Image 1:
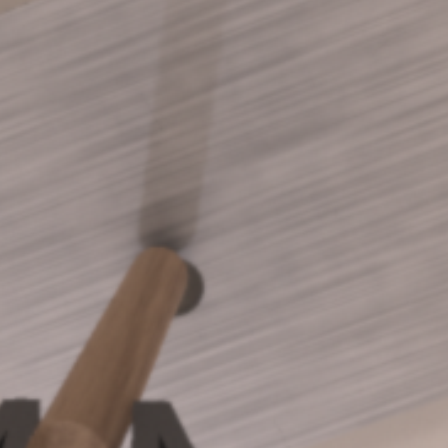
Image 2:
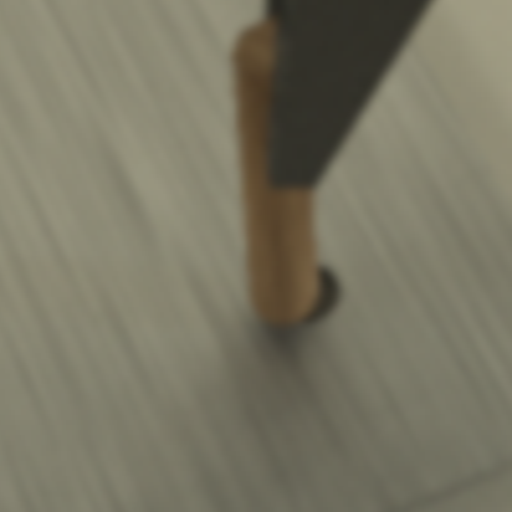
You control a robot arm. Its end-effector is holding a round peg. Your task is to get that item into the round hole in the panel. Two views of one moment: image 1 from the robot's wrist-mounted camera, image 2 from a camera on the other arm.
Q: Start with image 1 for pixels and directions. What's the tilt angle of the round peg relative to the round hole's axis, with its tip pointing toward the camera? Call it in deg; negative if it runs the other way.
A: -2
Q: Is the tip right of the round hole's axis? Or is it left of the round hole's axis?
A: Left
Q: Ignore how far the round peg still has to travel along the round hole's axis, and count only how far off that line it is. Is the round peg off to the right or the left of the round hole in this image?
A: The left
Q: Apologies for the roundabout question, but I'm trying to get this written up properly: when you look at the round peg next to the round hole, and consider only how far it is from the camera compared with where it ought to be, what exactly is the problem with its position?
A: It's too close to the camera
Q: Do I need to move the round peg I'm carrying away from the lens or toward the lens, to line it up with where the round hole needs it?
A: I need to move it away from the lens.
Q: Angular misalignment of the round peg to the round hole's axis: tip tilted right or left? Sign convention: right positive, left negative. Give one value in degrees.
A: 6
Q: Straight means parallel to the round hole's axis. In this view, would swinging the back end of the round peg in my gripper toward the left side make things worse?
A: Yes
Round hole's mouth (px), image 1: (173, 287)
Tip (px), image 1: (158, 275)
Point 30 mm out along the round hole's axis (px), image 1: (166, 378)
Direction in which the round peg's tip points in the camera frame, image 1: [0.15, -0.08, 0.99]
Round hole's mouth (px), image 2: (304, 291)
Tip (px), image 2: (282, 293)
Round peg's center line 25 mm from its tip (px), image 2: (279, 201)
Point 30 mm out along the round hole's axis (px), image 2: (312, 154)
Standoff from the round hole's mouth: 3.2 mm
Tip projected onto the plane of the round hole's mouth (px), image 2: (281, 306)
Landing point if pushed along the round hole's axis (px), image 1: (159, 267)
